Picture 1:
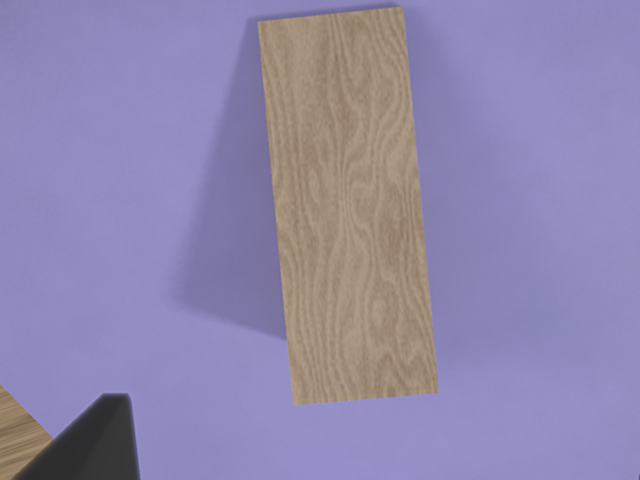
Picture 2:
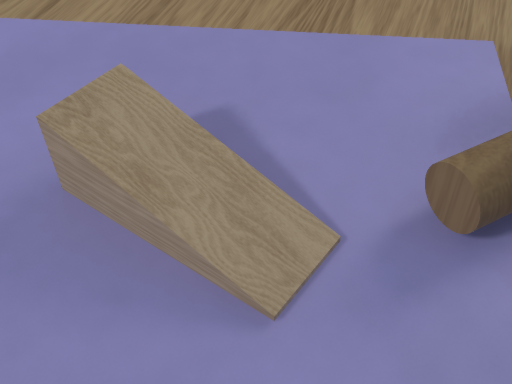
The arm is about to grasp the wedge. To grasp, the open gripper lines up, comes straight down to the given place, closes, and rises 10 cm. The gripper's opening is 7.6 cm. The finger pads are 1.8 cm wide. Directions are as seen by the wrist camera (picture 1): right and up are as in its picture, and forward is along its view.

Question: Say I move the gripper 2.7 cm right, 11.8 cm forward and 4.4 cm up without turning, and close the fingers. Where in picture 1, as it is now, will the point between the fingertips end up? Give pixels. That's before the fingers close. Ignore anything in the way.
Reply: (429, 197)

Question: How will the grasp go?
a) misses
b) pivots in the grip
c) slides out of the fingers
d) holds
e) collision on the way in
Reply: e

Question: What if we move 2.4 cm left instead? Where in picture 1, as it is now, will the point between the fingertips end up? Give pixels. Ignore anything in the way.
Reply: (232, 440)

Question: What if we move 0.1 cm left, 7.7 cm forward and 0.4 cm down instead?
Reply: (354, 362)
